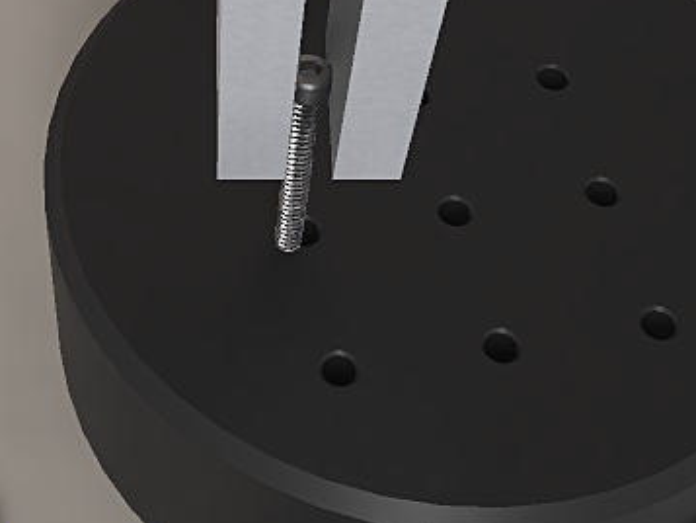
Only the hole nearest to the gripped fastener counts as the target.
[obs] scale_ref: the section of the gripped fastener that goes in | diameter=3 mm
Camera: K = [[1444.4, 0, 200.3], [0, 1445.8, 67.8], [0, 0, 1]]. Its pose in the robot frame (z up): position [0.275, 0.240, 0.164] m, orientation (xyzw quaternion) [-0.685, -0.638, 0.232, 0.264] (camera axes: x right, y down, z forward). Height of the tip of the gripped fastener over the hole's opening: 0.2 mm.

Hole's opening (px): (303, 230)
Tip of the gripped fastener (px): (287, 241)
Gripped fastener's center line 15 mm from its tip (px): (299, 151)
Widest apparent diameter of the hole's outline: 32 px
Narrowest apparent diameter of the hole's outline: 26 px
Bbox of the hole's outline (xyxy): [287, 217, 319, 243]
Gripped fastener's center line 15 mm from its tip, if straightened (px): (297, 157)
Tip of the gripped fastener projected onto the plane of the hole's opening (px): (287, 243)

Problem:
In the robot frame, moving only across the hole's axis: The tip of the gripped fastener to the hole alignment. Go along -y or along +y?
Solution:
+y

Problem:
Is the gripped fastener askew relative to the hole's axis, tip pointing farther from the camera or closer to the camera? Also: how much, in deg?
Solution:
3.0° closer

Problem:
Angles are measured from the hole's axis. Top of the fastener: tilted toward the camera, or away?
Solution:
Away

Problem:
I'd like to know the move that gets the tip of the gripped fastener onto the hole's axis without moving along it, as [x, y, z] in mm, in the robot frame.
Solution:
[-1.5, 1.9, 0.0]

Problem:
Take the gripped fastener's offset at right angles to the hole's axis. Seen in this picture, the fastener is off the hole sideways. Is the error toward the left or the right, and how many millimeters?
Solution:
Toward the left, 1.5 mm

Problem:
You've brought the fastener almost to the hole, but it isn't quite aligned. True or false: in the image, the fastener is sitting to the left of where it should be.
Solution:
True

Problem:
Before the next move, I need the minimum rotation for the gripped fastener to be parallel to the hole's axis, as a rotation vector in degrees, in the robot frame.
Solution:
[1, 3, 0]

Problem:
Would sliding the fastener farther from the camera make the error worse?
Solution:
No

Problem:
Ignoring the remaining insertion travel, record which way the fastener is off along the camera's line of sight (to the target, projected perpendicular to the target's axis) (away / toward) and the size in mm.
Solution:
Toward, 1.9 mm
